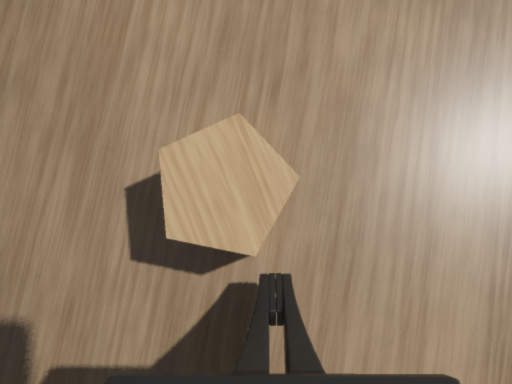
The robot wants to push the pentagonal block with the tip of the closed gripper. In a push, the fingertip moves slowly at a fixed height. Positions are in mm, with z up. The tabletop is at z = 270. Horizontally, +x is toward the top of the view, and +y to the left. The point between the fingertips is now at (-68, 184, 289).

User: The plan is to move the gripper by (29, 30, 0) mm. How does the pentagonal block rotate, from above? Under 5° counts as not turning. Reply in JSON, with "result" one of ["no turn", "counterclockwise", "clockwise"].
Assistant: {"result": "clockwise"}

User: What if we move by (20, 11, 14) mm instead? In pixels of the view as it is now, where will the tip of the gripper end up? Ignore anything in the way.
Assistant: (245, 228)

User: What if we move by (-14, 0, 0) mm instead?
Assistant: (275, 317)
